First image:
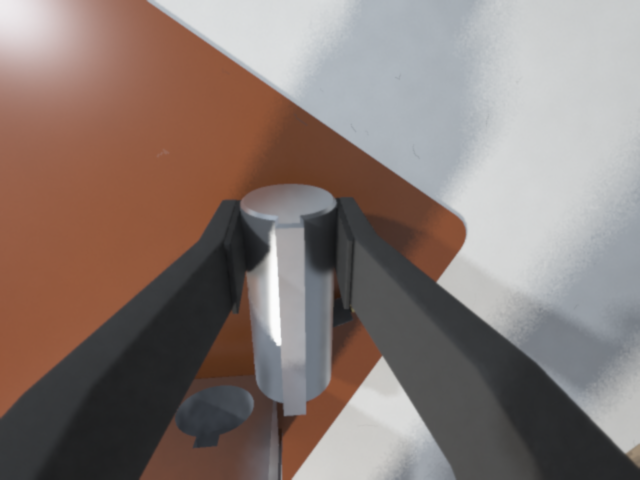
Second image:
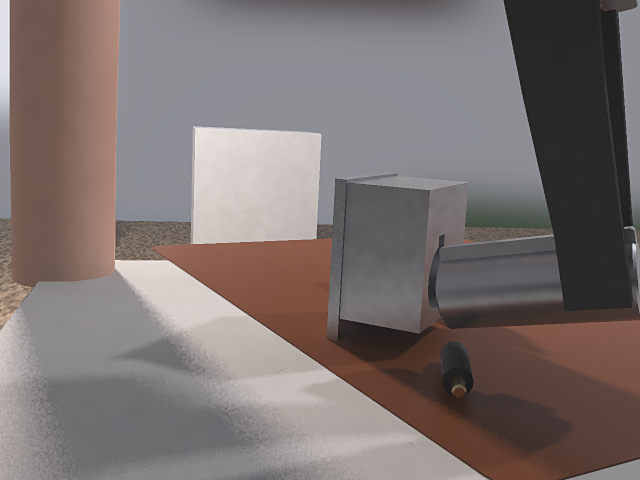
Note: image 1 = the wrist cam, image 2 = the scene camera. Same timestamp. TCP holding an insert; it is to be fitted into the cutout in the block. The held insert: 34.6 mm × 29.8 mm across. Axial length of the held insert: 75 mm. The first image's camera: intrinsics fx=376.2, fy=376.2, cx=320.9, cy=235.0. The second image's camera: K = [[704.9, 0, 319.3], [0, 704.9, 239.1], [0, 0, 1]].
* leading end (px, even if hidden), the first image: (293, 374)
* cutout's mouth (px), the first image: (215, 408)
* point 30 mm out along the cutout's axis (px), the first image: (208, 341)
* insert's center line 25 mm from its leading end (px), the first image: (292, 324)
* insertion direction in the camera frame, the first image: [0.02, 0.97, 0.23]
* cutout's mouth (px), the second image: (438, 277)
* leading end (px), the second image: (447, 293)
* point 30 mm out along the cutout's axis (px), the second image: (503, 286)
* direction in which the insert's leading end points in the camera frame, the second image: [-0.87, 0.10, 0.48]
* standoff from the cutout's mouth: 14 mm
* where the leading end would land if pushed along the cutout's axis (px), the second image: (416, 288)
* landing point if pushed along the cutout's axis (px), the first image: (295, 404)
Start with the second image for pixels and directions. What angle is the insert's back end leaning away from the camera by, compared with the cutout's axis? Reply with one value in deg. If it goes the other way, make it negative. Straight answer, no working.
-3.9
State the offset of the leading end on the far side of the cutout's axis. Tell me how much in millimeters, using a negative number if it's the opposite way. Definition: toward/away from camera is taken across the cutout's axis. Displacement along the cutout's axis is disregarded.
-32
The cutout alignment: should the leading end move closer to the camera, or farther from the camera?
farther
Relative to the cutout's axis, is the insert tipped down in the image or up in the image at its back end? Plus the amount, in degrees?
12.6 deg up
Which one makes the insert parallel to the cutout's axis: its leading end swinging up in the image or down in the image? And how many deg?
12.6 deg up
